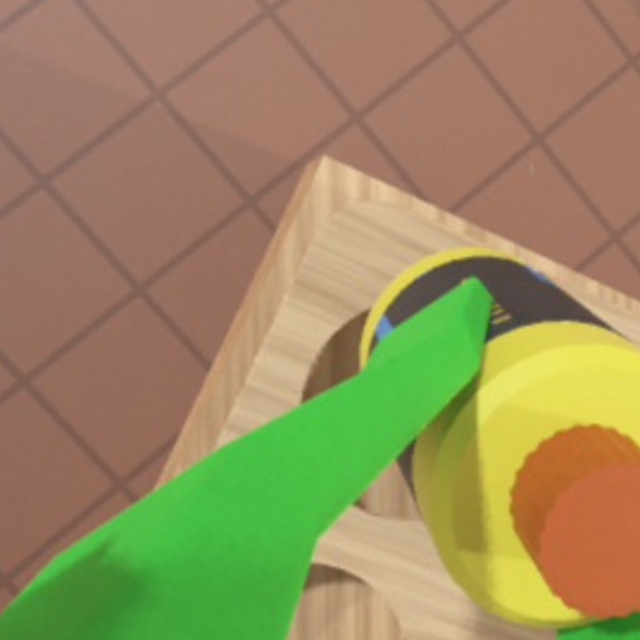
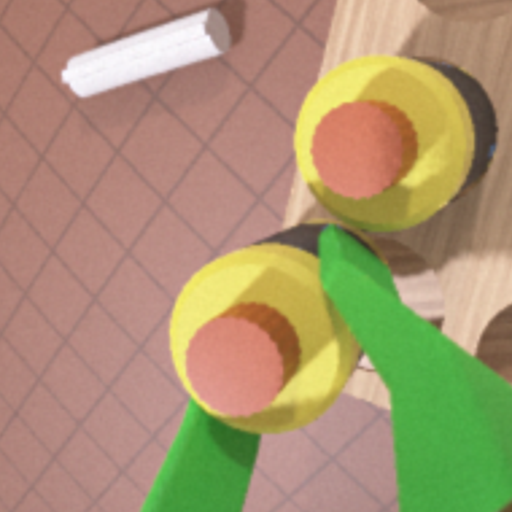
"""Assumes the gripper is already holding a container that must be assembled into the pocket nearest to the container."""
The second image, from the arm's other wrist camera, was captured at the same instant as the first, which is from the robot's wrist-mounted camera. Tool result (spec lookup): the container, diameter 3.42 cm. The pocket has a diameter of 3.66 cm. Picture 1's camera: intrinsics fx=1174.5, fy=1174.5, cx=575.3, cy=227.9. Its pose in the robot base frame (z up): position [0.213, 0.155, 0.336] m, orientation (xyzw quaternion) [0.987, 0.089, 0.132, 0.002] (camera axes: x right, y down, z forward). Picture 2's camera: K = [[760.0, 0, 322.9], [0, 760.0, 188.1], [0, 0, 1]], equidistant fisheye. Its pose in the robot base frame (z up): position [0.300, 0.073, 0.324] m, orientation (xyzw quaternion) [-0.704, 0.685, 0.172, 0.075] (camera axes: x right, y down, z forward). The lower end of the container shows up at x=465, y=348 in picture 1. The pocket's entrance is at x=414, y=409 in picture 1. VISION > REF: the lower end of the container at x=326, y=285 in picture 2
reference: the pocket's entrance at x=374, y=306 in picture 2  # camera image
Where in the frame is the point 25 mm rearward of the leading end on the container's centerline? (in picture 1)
x=503, y=396
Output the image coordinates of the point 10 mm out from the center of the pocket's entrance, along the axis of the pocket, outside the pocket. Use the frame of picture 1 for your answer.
x=422, y=421
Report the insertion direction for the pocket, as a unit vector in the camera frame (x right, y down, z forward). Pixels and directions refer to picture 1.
[-0.26, -0.03, 0.96]
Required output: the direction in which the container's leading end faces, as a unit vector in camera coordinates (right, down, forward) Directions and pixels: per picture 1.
[-0.30, -0.18, 0.94]
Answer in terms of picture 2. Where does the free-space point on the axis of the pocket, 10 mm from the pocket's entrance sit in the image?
x=363, y=317
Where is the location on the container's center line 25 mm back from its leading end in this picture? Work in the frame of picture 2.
x=302, y=306
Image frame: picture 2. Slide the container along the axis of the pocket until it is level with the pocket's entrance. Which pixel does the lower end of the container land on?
x=332, y=281
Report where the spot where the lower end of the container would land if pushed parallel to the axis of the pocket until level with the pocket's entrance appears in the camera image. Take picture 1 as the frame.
x=460, y=345
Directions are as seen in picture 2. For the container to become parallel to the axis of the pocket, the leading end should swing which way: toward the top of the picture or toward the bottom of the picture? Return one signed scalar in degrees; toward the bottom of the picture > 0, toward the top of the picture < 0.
-4
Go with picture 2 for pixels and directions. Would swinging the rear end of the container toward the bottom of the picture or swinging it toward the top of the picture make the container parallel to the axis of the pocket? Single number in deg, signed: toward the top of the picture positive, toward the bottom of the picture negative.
-4
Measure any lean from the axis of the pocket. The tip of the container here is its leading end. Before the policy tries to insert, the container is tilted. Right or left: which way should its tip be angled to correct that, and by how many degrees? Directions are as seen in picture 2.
Right, 8 degrees
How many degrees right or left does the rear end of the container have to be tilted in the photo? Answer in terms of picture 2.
8° left.
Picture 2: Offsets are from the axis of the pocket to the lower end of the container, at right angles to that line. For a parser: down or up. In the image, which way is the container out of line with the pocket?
up
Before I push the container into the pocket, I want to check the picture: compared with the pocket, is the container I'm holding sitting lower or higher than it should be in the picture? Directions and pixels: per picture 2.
higher
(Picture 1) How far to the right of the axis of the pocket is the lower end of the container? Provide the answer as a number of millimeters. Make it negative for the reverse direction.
8
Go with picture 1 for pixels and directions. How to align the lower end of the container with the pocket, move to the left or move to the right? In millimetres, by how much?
Left, 8 mm
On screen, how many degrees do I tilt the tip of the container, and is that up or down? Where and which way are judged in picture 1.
9°, down
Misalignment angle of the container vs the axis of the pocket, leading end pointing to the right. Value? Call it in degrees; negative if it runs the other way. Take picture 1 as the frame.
-3
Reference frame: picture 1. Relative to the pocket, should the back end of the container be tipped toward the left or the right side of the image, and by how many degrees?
Toward the left side, 3 degrees
